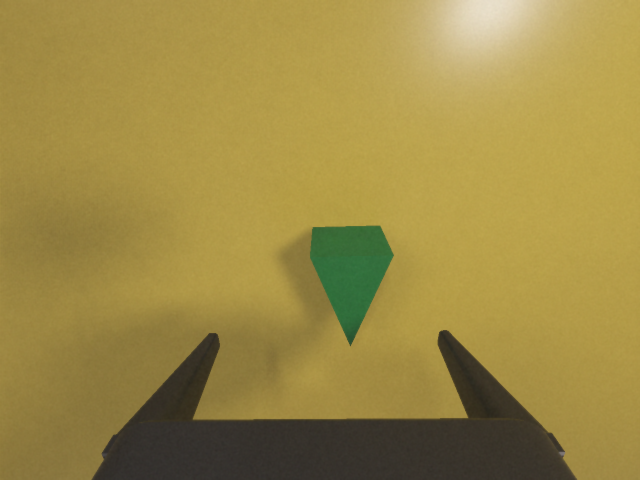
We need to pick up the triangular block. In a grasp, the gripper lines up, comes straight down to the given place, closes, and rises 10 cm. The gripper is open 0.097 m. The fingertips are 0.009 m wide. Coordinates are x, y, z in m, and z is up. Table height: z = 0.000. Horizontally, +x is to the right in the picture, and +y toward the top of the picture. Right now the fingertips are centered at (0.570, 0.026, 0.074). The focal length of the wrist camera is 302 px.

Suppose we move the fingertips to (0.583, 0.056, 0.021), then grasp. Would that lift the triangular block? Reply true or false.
false

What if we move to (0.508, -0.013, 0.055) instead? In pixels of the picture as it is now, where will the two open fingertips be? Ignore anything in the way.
(129, 367) and (301, 365)

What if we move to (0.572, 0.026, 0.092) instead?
(208, 372) and (457, 370)

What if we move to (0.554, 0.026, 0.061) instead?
(194, 319) and (395, 317)

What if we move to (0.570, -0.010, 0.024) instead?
(251, 326) and (401, 324)

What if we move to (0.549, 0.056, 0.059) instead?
(173, 264) and (389, 260)

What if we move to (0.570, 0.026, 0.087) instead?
(207, 362) and (447, 359)

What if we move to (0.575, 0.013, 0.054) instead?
(243, 330) and (428, 328)

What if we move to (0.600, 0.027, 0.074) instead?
(285, 338) and (506, 336)
